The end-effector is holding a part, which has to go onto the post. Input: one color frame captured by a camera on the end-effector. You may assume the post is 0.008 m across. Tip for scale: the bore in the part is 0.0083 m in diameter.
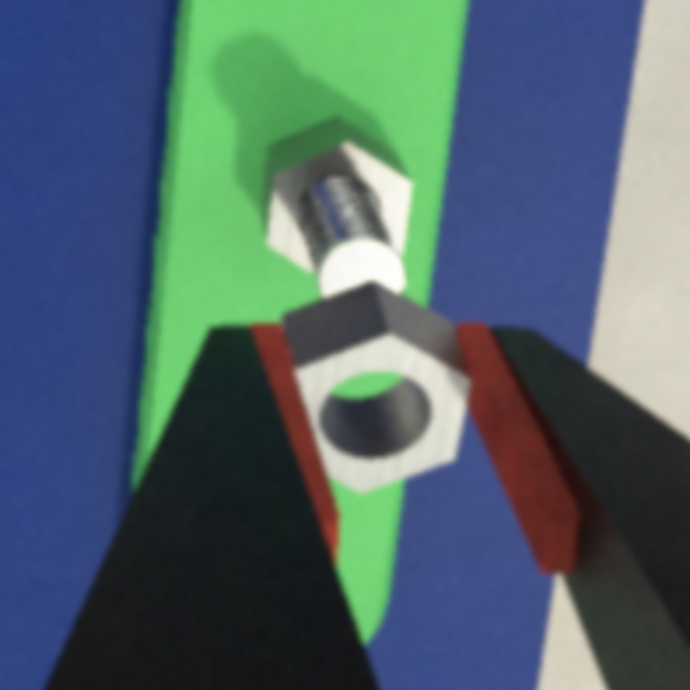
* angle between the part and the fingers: 10 degrees
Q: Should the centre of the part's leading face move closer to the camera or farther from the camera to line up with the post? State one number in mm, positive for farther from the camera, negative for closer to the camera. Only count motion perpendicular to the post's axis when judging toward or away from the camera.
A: +9.6
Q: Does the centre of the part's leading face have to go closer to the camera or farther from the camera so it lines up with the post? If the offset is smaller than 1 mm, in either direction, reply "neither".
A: farther
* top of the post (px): (361, 278)
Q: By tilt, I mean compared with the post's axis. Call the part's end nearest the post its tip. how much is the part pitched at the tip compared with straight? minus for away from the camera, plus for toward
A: +10°
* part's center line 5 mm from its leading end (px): (370, 398)
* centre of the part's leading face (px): (358, 354)
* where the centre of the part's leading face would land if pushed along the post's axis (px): (306, 192)
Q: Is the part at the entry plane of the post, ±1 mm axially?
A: no
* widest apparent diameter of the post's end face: 86 px
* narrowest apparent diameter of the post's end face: 77 px
